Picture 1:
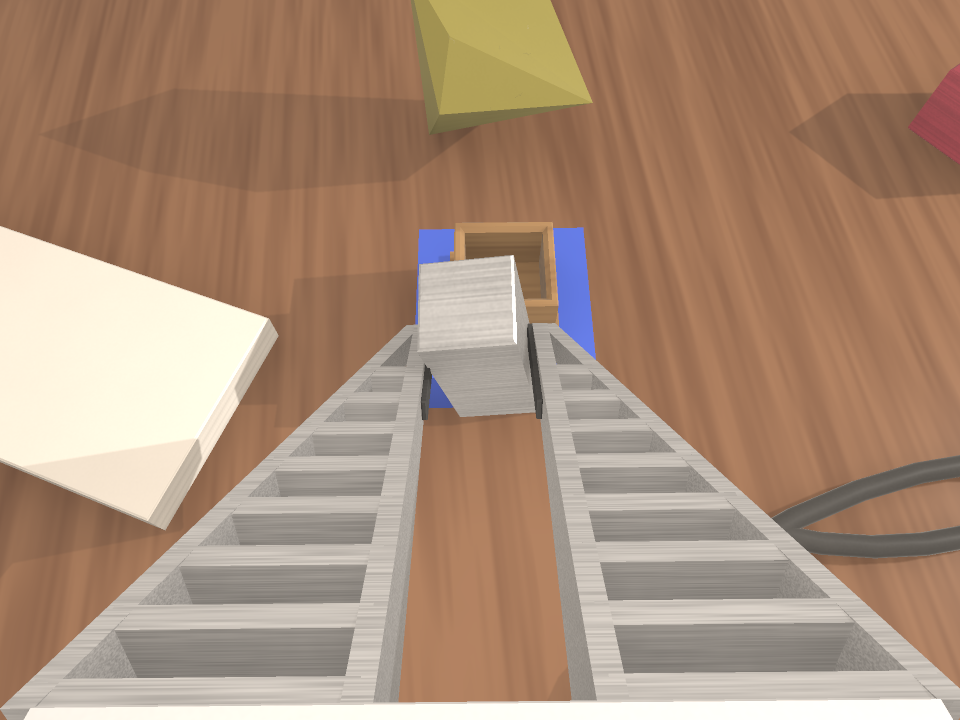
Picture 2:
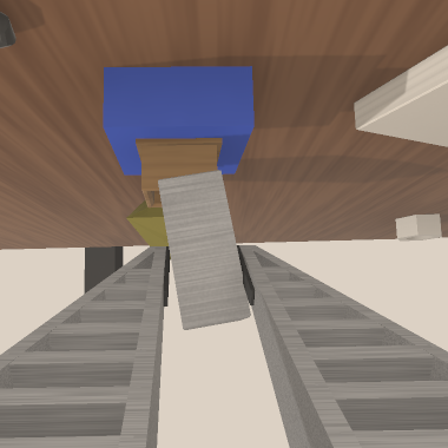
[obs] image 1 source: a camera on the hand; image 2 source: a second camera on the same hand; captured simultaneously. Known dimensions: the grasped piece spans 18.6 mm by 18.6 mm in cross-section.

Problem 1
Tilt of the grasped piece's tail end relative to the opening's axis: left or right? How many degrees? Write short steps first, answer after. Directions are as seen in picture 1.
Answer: Tip at (497, 379)
30 mm back along its center line: (477, 329)
If it were straight, that would be at (500, 317)
The difference has a component of 22.1 px left
At about 4.86 px/mm, that's 22.1 / 4.86 = 4.5 mm
Its tail end leans asin(4.5 / 30) = 9° that way, so its tip points right
=> 9° left
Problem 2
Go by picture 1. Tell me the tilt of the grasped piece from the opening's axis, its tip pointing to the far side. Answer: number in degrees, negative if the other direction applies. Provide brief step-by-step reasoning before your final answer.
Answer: Tip at (497, 379)
30 mm back along its center line: (477, 329)
If it were straight, that would be at (500, 317)
The difference has a component of 12.0 px to the near side
At about 4.22 px/mm, that's 12.0 / 4.22 = 2.8 mm
Its tail end leans asin(2.8 / 30) = 5° that way, so its tip points to the far side
=> 5
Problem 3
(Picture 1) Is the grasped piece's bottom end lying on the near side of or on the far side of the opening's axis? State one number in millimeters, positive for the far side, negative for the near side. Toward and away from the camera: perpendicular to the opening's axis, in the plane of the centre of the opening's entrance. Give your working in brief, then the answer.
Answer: Picture 1: tip at (497, 379), opening at (504, 262)
Picture 2: tip at (188, 185), opening at (179, 199)
Let g be the gap along the axis, d the offset away from picture 1's camera, and s the offset to the right in picture 1
s ≈ -0.6 mm
In picture 1 it looks -28.5 mm out along the axis: 0.57 g + 0.82 d = -28.5
In picture 2 it looks -4.1 mm out along the axis: 0.97 g + 0.26 d - 0.02 s = -4.1
Solving: g = 6.2 mm, d = -39.1 mm
=> -39.1
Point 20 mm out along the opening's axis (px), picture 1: (506, 216)
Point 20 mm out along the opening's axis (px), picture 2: (180, 247)
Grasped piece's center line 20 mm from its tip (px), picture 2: (200, 247)
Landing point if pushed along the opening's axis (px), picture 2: (188, 167)
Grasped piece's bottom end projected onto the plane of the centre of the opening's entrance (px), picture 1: (497, 389)
